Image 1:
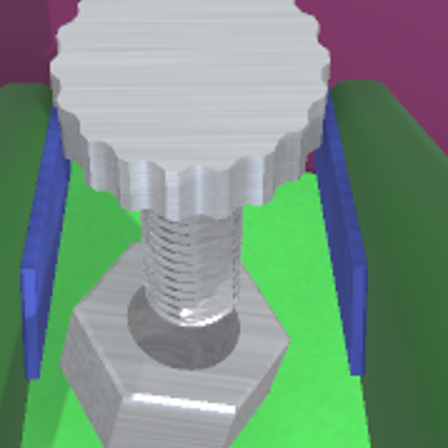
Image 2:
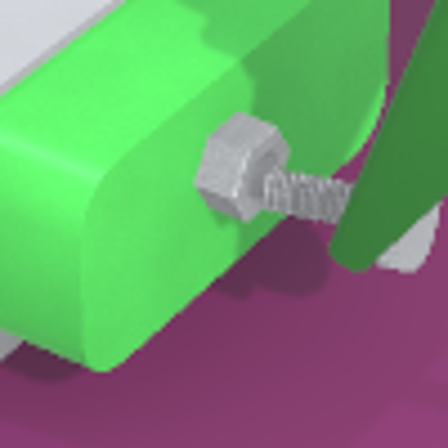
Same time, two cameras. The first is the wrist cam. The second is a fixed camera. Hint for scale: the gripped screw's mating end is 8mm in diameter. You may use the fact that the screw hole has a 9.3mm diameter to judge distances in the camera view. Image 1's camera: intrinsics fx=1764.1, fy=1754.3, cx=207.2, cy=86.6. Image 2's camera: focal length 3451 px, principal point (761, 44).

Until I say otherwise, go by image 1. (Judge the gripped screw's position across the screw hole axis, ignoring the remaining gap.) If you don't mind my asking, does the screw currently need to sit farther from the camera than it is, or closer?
closer

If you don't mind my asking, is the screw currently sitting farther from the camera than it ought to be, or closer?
farther

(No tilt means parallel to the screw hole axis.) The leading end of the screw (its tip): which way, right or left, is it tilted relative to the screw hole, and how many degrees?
Right, 10°

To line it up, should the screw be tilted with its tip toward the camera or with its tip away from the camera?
Tilt it 6° with its tip toward the camera.

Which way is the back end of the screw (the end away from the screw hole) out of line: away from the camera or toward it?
Toward it

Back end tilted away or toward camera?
toward
